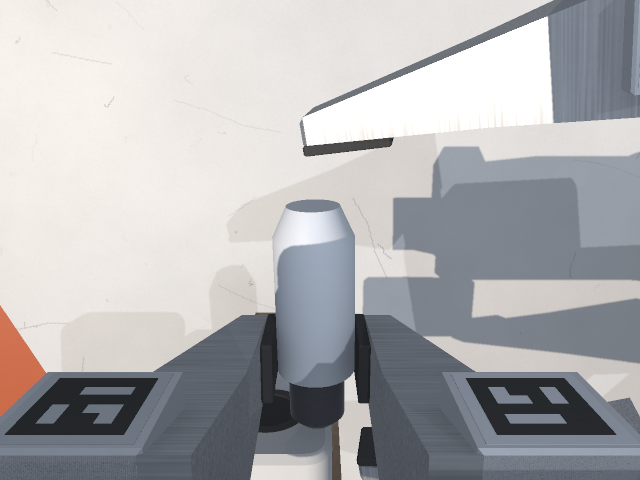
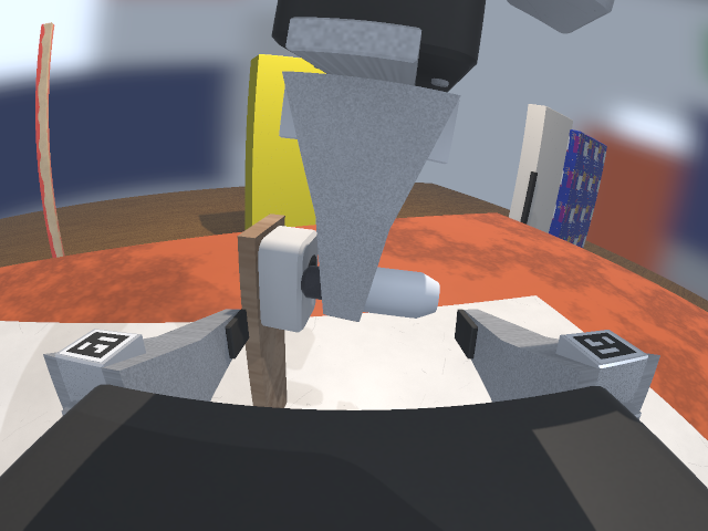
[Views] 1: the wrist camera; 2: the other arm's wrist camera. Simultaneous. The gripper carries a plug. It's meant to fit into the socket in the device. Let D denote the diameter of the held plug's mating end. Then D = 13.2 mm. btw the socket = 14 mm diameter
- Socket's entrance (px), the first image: [268, 409]
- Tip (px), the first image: [317, 416]
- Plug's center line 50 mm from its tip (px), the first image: [313, 220]
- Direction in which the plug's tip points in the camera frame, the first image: [0.02, 0.95, 0.30]
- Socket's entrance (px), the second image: [311, 275]
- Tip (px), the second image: [304, 280]
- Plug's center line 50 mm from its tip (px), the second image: [428, 296]
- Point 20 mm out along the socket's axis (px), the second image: [356, 282]
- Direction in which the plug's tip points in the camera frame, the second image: [-0.99, -0.12, 0.10]
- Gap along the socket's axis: 0.3 mm
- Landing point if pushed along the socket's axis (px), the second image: [303, 280]
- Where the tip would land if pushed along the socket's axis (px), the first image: [317, 417]

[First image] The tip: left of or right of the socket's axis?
Right

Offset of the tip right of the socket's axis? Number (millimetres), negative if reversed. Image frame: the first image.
+12.1

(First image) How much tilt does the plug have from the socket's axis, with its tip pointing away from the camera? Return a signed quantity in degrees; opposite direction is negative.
+1

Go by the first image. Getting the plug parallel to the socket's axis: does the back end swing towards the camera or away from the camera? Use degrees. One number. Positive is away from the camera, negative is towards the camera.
+1

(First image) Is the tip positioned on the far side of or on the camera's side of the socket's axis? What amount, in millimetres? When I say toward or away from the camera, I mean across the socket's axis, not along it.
Camera's side, 4.2 mm

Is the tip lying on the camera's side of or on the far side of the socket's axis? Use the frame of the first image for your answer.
Camera's side

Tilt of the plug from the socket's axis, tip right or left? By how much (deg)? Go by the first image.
Right, 1°

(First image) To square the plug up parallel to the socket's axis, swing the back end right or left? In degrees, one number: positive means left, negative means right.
-1
